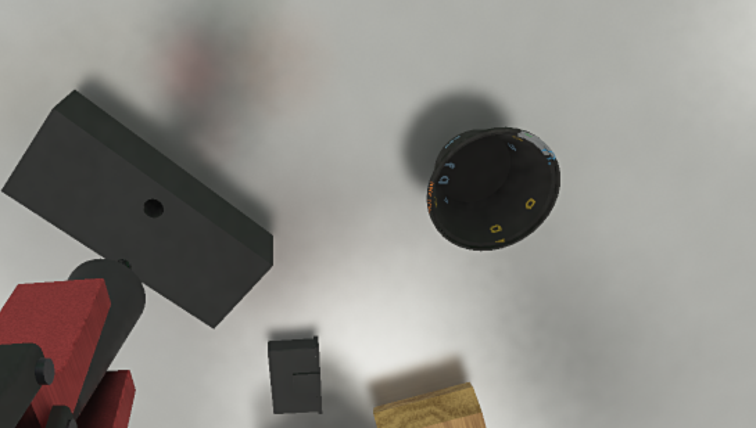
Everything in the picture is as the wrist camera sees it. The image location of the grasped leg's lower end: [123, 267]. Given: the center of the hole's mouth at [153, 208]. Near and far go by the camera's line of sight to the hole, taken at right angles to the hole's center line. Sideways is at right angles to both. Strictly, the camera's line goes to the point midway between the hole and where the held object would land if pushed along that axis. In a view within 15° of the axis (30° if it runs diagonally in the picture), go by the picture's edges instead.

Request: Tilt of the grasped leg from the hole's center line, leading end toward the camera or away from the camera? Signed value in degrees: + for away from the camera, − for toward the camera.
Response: +5.7
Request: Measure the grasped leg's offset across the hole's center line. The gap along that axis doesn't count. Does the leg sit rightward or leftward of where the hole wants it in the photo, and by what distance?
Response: Leftward, 2 mm
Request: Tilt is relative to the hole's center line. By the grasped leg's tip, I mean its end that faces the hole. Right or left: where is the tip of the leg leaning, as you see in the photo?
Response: right
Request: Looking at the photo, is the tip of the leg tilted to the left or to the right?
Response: To the right.
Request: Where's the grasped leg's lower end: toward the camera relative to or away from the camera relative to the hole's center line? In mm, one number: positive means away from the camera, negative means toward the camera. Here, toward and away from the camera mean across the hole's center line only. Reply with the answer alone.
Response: +10
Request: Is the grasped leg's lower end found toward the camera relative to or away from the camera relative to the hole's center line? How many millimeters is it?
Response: Away, 10 mm
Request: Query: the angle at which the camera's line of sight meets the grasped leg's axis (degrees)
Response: 26.2 degrees
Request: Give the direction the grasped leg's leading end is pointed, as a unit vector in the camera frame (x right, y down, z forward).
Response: [0.02, -0.41, 0.91]
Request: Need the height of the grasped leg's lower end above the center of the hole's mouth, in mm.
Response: 29 mm
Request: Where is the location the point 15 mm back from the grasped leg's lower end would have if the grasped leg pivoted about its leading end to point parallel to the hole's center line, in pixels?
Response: [113, 290]
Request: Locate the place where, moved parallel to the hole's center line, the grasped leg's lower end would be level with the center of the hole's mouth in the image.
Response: [139, 229]
